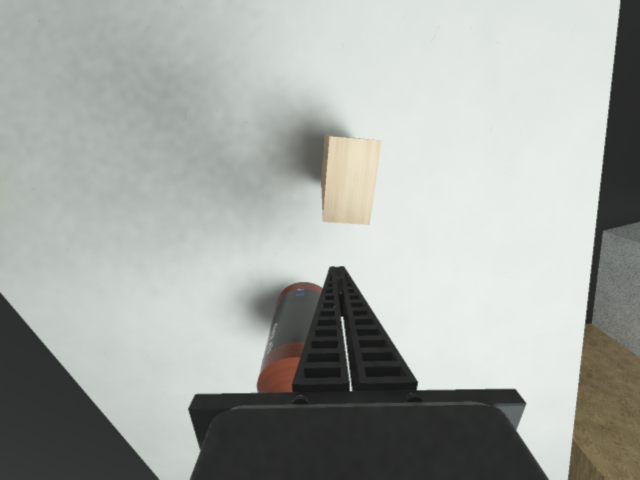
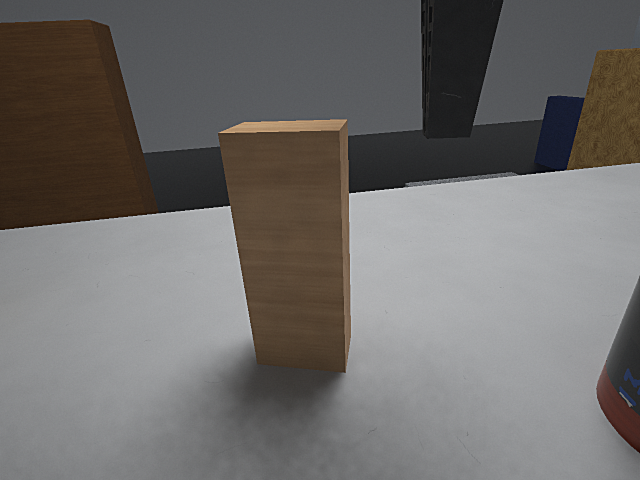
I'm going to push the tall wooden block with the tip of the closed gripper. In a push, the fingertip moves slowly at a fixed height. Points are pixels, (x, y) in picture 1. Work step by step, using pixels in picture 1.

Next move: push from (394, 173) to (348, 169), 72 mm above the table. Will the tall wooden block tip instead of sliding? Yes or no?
Center of mass: (342, 170)
The push is 72 mm up, and the edge of the base is 14 mm past the center of mass.
Tipping takes table friction over about 0.2, and most tables have more.
Answer: Yes
